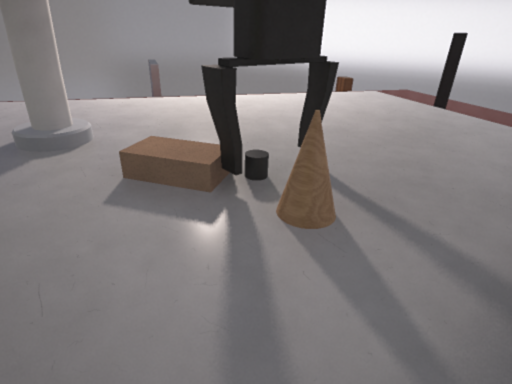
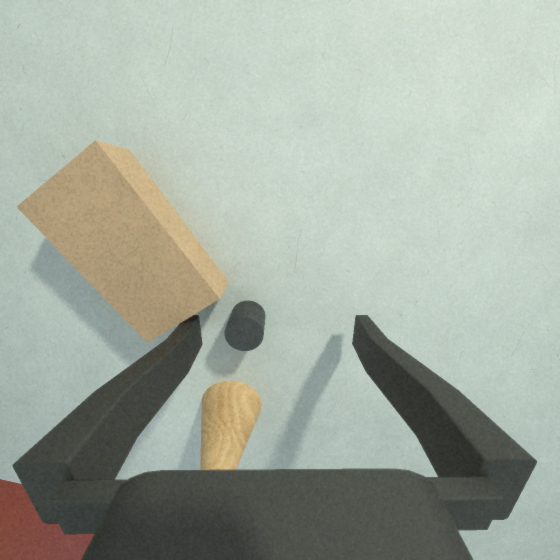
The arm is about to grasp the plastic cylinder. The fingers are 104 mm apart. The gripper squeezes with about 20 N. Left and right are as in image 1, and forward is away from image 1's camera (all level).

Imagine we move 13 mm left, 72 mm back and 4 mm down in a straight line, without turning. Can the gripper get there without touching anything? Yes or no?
Yes
